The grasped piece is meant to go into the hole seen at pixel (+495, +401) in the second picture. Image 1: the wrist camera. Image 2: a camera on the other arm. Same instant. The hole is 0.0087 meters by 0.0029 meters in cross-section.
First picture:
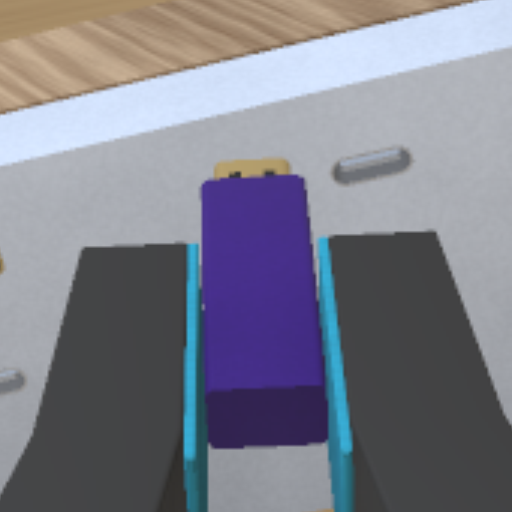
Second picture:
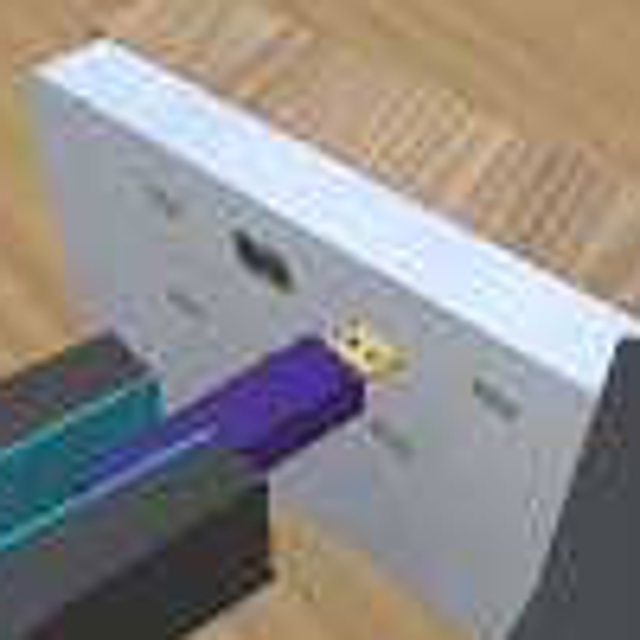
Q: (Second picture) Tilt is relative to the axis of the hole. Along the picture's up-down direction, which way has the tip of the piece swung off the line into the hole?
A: Upward

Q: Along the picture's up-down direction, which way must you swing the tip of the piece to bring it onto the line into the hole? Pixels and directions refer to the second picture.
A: Downward

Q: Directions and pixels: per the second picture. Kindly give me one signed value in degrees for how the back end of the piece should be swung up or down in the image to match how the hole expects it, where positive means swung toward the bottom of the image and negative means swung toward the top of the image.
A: -1.9°

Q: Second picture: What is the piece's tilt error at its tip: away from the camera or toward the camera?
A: The tip is off by 1.9° toward the camera.

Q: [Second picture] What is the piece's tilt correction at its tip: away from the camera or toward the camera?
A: The tip needs 1.9° away from the camera.

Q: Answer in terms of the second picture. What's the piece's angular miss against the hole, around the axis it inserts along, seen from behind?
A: 11.2 degrees clockwise

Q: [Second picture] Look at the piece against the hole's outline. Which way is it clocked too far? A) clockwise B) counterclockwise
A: A

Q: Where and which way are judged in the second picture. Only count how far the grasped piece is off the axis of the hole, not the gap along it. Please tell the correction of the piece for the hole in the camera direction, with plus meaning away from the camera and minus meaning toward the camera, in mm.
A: -5 mm

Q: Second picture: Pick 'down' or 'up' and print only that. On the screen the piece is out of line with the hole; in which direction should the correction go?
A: down

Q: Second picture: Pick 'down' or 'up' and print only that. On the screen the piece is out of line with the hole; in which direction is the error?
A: up
